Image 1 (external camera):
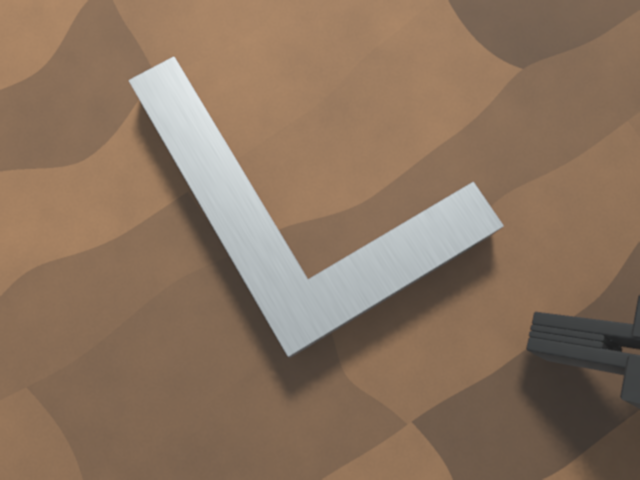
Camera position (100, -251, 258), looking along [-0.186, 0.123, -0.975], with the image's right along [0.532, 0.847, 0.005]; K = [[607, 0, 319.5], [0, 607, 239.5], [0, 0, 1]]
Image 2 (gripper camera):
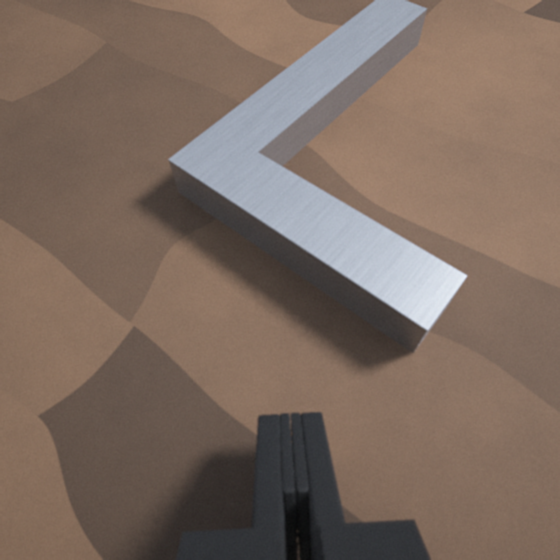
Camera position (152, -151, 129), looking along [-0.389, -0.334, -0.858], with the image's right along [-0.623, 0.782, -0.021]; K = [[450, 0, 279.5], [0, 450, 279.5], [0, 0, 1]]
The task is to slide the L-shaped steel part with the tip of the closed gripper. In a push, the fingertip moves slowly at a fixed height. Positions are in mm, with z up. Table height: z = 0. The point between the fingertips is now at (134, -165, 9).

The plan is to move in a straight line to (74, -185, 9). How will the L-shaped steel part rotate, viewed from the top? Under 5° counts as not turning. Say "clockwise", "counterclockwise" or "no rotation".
counterclockwise

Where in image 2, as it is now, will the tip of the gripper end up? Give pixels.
(357, 253)

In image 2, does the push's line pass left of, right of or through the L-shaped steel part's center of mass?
Right of it

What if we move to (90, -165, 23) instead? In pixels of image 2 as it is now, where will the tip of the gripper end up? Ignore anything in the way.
(392, 300)
